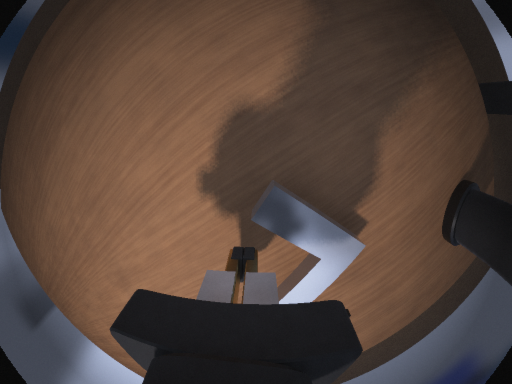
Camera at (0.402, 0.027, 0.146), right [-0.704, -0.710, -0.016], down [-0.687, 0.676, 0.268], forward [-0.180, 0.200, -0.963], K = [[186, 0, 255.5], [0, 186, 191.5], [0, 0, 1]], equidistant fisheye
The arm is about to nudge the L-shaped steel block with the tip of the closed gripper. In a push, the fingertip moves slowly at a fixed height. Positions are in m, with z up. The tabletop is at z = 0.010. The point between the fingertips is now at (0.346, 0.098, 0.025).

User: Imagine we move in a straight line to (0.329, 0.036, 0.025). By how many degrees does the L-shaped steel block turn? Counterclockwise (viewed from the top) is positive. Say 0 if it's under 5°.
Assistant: -35

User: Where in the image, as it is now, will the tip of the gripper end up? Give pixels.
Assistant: (318, 223)

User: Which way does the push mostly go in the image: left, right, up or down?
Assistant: right

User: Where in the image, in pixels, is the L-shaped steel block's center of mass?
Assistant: (309, 255)

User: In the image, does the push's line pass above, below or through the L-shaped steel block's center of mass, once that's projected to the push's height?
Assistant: Above it

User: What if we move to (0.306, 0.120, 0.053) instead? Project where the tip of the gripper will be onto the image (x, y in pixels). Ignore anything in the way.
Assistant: (259, 319)

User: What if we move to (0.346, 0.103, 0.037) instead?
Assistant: (238, 272)
